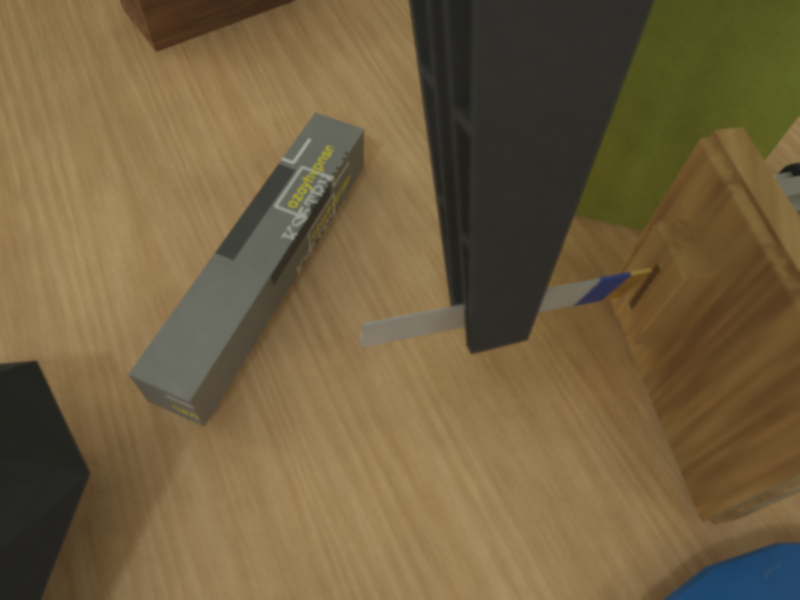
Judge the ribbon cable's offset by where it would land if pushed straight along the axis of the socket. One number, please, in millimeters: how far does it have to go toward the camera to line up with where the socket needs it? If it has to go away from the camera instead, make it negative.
-2 mm
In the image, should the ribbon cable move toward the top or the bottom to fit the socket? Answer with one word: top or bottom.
bottom
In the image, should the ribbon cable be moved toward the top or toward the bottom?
Bottom
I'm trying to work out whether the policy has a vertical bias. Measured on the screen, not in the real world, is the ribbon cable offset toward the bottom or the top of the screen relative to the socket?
Top
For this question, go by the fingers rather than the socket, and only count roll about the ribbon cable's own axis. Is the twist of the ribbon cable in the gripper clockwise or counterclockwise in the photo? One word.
clockwise
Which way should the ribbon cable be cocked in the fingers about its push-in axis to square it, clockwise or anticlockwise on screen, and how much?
anticlockwise, 29°
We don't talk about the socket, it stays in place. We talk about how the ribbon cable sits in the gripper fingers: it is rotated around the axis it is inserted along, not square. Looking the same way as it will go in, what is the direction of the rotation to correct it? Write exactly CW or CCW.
CCW
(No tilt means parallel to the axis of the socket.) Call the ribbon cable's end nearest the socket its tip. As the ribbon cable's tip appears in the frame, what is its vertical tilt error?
Tip tilted up
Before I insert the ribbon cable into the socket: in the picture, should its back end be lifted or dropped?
Lifted
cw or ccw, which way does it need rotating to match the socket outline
ccw
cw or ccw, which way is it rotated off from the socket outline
cw
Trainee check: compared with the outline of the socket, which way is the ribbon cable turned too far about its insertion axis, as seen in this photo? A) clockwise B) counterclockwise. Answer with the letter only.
A
